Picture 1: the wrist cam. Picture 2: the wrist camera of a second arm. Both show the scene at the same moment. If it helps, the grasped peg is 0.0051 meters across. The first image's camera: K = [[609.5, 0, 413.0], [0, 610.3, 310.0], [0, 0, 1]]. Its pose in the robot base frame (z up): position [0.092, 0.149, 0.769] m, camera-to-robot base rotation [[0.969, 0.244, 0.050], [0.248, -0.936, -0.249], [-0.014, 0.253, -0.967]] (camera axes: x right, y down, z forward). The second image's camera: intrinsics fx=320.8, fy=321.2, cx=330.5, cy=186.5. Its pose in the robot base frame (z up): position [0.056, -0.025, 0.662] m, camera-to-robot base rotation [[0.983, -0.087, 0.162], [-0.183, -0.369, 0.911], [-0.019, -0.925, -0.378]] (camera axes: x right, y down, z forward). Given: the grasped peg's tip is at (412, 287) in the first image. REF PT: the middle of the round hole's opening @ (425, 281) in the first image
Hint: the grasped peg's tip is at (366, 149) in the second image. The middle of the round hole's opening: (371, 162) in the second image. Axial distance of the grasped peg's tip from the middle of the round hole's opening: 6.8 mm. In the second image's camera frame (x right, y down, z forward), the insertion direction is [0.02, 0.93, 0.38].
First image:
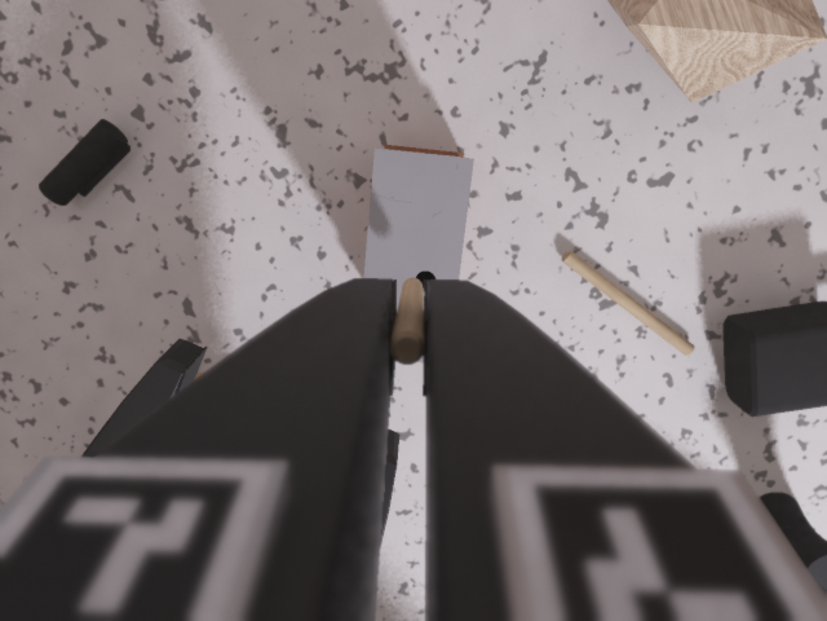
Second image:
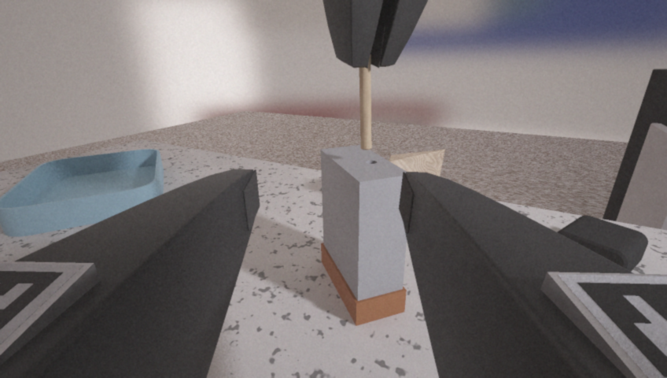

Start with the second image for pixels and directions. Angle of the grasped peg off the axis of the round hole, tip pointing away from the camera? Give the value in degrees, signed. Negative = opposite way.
-4

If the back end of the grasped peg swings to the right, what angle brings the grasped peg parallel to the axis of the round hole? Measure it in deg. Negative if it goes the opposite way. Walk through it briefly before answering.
Tip at (366, 149)
30 mm back along its center line: (365, 82)
If it were straight, that would be at (367, 82)
The difference has a component of 2.5 px to the left
At about 2.29 px/mm, that's 2.5 / 2.29 = 1.1 mm
Its back end leans asin(1.1 / 30) = 2° that way, so its tip points to the right
Final answer: 2

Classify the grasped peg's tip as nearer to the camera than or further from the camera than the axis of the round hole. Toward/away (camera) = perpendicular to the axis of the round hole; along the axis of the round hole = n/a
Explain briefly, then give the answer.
Tip at (366, 149), round hole at (371, 162)
Gap along the axis ≈ 6.8 mm
Pushed straight in, it lands at (365, 163)
Its miss has a component of 1.2 px nearer to the camera
Scale that way ≈ 0.64 px/mm
Offset = 1.2 / 0.64 = 1.9 mm
Final answer: nearer
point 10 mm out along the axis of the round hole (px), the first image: (425, 289)
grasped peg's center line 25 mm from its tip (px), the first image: (411, 304)
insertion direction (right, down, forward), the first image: [0.01, -0.25, 0.97]
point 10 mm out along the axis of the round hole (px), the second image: (372, 141)
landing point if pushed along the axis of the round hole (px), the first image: (413, 281)

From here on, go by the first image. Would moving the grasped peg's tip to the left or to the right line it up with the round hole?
right

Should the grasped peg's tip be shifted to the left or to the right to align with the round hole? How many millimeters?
3.2 mm right
